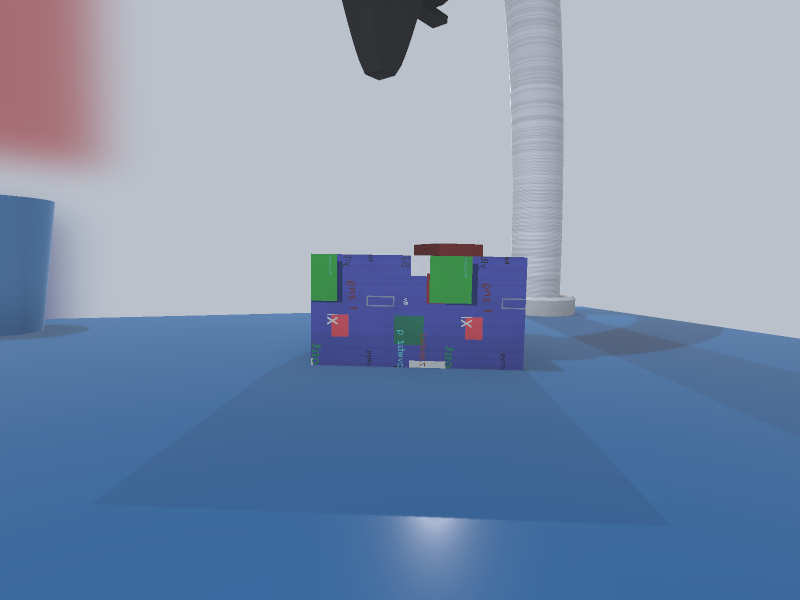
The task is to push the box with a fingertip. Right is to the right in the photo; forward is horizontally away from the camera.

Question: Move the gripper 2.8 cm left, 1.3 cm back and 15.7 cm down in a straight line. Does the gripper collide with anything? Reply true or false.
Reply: true
